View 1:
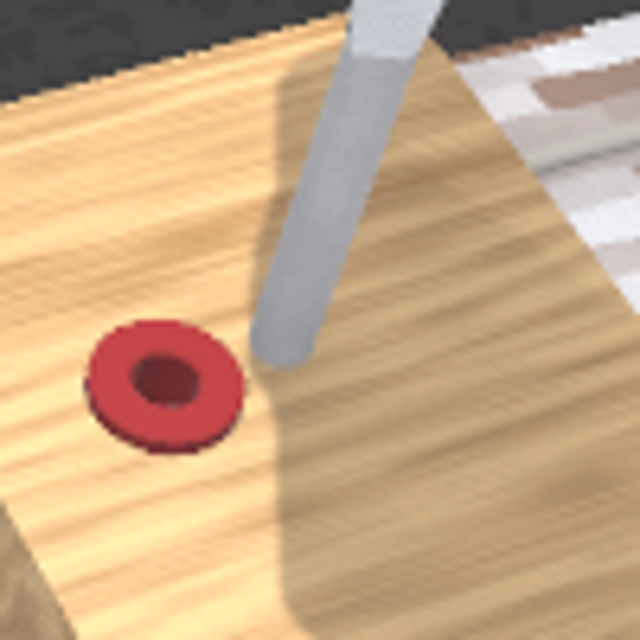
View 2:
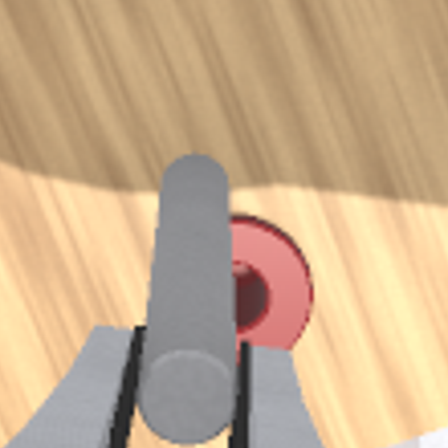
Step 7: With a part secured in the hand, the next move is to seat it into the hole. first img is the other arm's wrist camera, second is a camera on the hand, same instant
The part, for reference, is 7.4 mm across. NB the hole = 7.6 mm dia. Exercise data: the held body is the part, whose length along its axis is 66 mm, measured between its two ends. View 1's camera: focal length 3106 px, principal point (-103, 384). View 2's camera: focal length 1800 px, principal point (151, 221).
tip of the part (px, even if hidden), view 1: (279, 344)
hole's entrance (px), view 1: (167, 377)
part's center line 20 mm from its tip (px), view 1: (318, 230)
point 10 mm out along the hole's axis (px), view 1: (181, 320)
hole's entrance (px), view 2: (232, 297)
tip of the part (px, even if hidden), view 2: (194, 186)
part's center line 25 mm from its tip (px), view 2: (192, 248)
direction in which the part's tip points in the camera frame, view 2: [0.03, -0.25, 0.97]
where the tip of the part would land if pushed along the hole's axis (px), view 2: (195, 183)
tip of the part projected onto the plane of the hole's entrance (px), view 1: (277, 351)
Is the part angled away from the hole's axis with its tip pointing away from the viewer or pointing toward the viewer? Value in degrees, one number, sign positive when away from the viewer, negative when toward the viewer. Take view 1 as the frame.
1.5
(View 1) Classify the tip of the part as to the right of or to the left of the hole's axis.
right
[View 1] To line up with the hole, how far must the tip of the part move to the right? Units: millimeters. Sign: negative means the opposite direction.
-11.0
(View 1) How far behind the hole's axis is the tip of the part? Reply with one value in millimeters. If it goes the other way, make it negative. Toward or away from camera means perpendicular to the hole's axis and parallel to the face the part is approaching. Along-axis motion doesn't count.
7.9
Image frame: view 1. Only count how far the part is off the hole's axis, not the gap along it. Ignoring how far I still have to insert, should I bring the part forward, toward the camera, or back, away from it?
I should bring it forward.
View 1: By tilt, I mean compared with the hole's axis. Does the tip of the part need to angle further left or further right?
Further right
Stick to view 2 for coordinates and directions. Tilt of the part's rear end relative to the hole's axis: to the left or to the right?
right
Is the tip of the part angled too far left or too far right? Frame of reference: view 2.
Too far left
